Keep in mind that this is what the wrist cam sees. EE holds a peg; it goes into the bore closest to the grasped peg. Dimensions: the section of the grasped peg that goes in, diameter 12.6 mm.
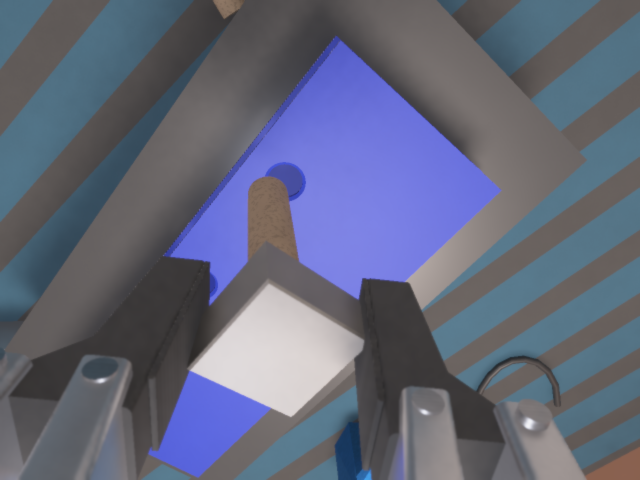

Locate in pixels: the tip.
[267, 195]
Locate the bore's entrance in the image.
[284, 182]
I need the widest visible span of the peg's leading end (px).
40 px
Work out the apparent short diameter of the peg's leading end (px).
36 px
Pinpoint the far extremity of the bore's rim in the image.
[282, 198]
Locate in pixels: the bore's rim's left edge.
[267, 179]
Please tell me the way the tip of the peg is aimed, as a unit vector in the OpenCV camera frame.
[-0.13, -0.51, 0.85]
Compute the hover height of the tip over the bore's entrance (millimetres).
29.7 mm
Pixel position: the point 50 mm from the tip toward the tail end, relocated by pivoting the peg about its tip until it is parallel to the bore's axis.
[254, 277]
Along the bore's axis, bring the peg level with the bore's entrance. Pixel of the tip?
[272, 165]
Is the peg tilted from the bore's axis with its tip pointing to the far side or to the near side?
near side
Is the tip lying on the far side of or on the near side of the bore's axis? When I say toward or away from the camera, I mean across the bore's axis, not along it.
near side
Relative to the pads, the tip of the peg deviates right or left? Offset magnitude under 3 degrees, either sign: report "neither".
left
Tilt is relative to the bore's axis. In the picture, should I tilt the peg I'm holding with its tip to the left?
No
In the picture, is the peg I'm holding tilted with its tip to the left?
Yes
